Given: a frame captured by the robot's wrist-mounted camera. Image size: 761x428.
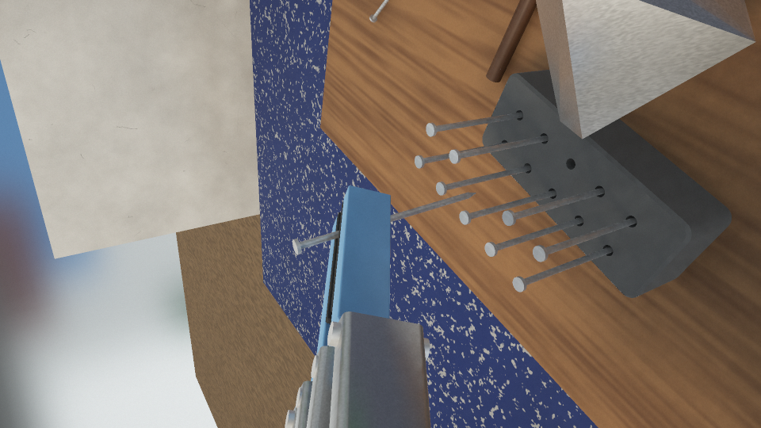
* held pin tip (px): [475, 193]
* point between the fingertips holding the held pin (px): [360, 212]
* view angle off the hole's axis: 40.4 deg
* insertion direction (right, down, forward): [0.84, -0.21, 0.49]
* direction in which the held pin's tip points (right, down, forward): [0.88, -0.26, 0.39]
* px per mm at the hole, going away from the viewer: 2.5
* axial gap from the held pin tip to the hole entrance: 31 mm
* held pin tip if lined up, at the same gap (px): [498, 181]
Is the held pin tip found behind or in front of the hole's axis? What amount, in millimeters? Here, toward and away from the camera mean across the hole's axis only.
behind, 11 mm
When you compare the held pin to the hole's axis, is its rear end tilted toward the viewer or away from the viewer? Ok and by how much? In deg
away, 6.6 deg
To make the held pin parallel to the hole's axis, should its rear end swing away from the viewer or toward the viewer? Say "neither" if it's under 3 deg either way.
toward
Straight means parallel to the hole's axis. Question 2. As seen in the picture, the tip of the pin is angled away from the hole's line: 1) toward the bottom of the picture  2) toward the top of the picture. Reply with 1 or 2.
2
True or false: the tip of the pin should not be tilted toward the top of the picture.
True
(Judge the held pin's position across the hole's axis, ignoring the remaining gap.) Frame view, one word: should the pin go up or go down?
up
